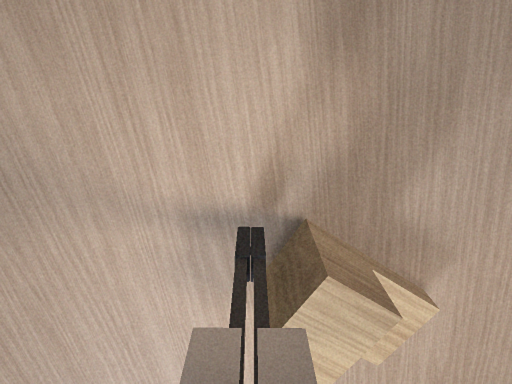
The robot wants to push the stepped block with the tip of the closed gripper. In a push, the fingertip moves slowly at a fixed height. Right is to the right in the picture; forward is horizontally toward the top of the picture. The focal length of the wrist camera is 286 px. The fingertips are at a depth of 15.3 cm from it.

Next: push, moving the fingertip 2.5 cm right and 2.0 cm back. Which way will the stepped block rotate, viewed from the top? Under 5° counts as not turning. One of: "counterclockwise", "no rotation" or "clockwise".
no rotation
